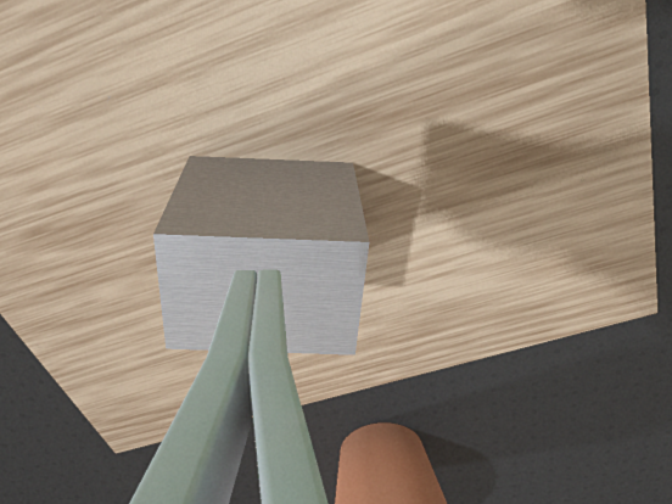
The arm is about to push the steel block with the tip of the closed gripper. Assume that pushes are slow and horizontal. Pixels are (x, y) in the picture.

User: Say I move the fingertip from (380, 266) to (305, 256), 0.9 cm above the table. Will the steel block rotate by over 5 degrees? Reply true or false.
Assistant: true
